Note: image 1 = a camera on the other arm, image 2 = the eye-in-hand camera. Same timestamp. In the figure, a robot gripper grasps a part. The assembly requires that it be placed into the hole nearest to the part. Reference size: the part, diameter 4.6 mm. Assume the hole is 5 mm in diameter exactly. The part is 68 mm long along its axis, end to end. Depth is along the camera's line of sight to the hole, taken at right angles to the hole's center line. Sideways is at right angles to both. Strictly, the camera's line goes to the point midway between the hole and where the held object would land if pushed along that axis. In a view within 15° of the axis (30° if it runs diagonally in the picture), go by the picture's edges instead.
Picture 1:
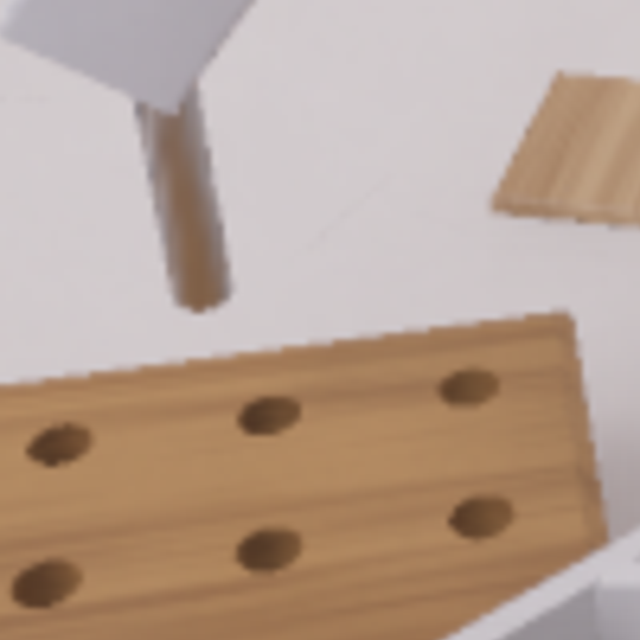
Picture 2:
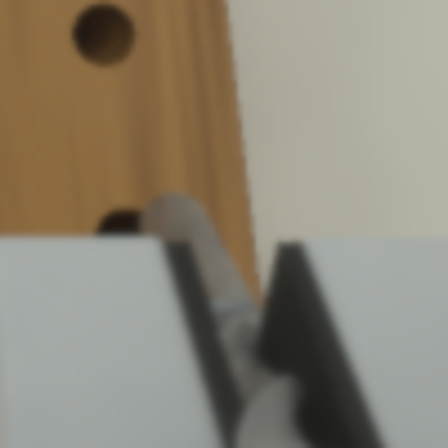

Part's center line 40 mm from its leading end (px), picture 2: [254, 395]
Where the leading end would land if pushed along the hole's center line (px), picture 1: [230, 415]
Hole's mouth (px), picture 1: [269, 415]
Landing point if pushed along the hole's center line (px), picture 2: [130, 200]
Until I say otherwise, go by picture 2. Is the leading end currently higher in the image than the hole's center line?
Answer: Yes
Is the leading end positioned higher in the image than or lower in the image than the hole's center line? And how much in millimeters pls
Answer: Higher, 2.9 mm
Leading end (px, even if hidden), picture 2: [173, 224]
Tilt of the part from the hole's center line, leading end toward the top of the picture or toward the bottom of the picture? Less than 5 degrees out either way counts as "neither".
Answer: Up
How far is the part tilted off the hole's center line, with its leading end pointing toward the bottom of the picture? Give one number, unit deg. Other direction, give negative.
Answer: -8
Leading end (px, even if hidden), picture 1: [203, 294]
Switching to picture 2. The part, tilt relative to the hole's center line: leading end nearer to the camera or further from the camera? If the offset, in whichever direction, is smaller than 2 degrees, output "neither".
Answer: Further
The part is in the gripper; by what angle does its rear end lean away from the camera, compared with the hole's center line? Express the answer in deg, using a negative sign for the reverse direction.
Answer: -6
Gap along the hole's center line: 12.7 mm
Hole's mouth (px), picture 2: [126, 240]
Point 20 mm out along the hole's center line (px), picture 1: [228, 221]
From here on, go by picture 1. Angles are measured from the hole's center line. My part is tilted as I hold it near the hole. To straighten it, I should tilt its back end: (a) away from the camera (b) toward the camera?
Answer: a
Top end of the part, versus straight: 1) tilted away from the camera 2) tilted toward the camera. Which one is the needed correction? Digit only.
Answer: 1
